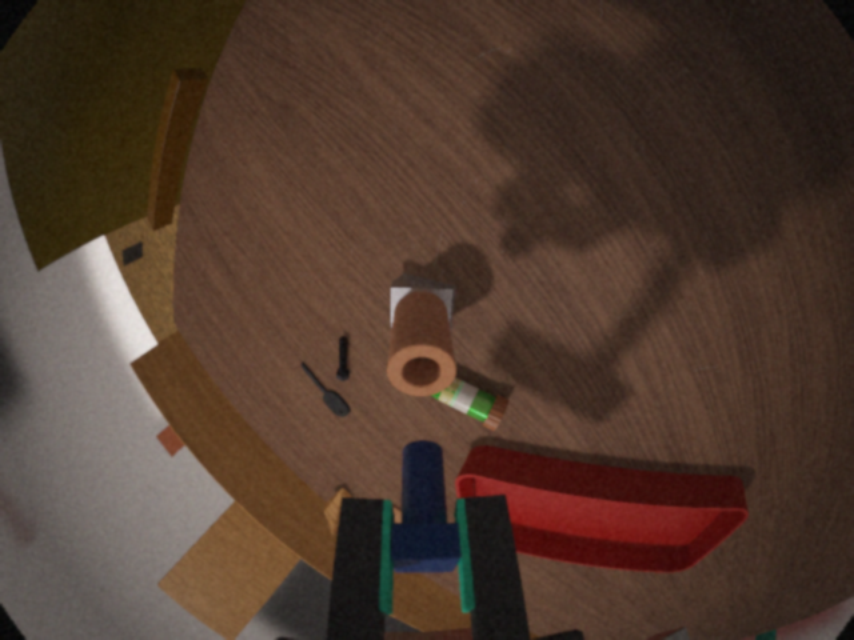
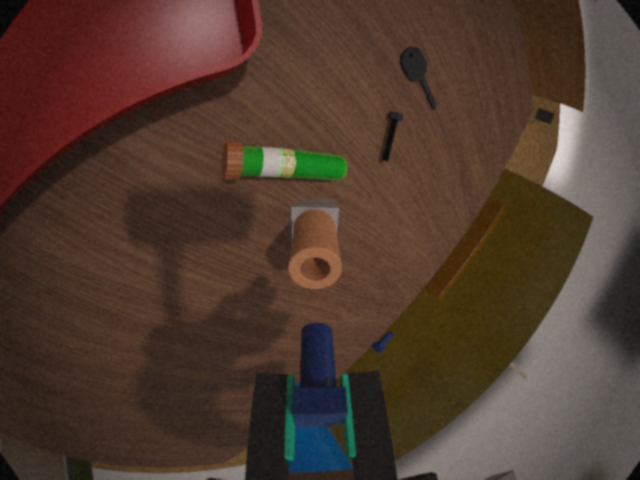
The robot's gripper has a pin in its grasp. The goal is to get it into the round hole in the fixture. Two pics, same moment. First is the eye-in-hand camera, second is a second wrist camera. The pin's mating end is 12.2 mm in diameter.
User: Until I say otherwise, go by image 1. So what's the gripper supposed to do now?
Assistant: It's lined up and straight, so push it straight in.
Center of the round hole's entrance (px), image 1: (421, 372)
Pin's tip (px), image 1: (422, 451)
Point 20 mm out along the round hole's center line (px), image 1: (422, 411)
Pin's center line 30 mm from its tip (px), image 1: (424, 545)
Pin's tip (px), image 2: (316, 331)
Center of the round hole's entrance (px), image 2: (315, 270)
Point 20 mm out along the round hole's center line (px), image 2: (315, 299)
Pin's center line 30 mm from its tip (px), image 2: (318, 405)
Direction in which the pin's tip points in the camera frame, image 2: [-0.04, -0.56, 0.83]
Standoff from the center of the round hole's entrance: 36.9 mm
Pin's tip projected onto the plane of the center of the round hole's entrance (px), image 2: (315, 271)
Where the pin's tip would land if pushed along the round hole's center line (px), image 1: (421, 371)
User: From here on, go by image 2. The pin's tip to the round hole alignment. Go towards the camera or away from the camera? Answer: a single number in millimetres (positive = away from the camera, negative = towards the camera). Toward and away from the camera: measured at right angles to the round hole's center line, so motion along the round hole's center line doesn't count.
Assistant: -0.7
